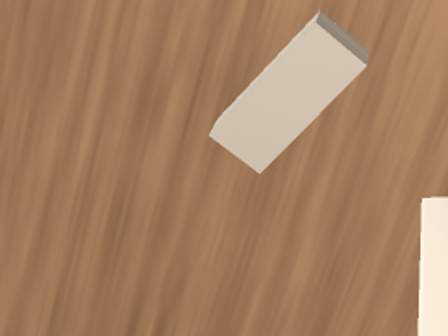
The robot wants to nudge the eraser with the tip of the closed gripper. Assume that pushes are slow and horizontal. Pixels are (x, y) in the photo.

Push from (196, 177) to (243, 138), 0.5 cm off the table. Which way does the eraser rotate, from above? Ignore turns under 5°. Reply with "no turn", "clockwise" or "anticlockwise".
no turn
